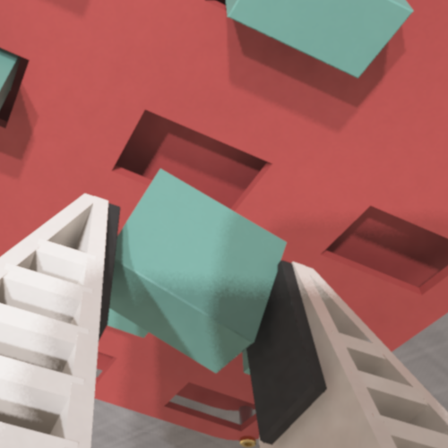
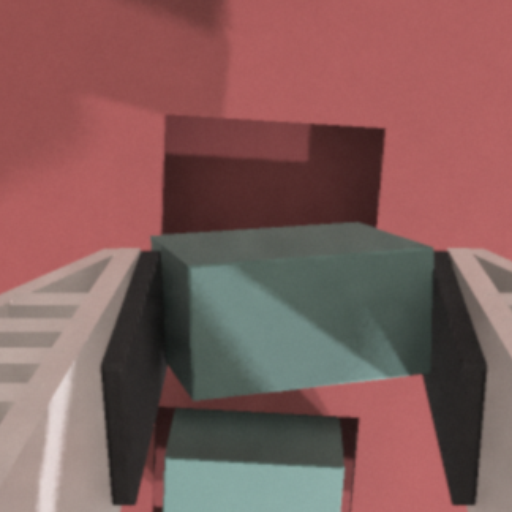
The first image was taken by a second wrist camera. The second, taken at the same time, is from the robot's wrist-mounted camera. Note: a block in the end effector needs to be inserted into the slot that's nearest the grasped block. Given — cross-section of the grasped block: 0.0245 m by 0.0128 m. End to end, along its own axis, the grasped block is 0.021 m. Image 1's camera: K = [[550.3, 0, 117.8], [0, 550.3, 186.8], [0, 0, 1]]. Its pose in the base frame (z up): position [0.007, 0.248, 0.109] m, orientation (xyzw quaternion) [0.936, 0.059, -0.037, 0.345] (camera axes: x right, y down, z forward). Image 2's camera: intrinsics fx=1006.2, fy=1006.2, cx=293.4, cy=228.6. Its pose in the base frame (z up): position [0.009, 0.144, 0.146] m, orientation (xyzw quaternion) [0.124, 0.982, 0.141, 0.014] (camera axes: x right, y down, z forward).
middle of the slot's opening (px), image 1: [190, 167]
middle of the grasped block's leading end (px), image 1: [207, 224]
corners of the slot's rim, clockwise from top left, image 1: [145, 109], [272, 163], [229, 218], [111, 171]
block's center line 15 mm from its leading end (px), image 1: [178, 286]
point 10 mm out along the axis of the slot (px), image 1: [189, 197]
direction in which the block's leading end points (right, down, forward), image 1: [0.43, -0.62, 0.66]
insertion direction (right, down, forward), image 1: [0.11, -0.64, 0.76]
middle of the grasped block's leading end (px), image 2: [258, 283]
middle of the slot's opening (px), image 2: [271, 186]
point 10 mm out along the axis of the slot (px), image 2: [269, 205]
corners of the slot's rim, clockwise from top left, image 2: [163, 114], [386, 128], [374, 255], [159, 243]
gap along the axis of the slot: 22.9 mm
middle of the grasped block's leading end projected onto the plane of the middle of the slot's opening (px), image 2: [262, 227]
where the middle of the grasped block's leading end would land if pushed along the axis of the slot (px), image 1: [206, 149]
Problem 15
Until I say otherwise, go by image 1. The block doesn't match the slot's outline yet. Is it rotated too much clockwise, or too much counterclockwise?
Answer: It's rotated too much counterclockwise.
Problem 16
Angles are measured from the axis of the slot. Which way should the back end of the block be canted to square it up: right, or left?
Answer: It should be canted right.
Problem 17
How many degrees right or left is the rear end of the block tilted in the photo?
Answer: 19.1° left.
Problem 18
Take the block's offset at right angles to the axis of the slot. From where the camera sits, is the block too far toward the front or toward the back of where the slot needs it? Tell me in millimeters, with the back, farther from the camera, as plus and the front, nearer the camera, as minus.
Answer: -4.8 mm
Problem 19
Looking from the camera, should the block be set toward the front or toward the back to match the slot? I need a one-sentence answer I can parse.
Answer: It should be set toward the back.
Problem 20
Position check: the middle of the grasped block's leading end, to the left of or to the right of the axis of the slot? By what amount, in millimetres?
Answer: right, 3.5 mm
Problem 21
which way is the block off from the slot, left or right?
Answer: right
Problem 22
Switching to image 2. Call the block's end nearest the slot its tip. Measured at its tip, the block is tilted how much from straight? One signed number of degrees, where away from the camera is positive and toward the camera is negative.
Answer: +10.2°
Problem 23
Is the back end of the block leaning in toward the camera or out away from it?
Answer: toward
